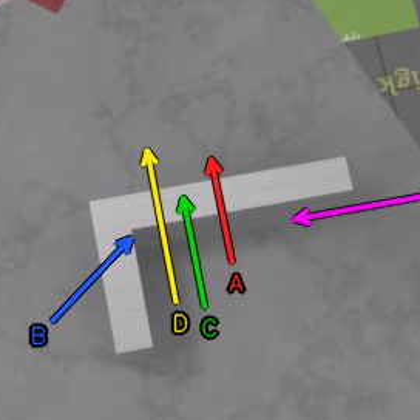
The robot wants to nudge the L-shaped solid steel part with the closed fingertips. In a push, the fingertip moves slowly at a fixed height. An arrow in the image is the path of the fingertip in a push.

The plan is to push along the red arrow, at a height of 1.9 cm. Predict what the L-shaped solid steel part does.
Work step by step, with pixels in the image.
The push goes from (232, 261) to (211, 159).
In the image, it goes mostly up.
The center of mass is at (190, 235).
The push's line passes right of the center of mass.
Pushing up, right of the center of mass, turns it counterclockwise.
Answer: It slides, and turns counterclockwise by about 30° (seen from above).
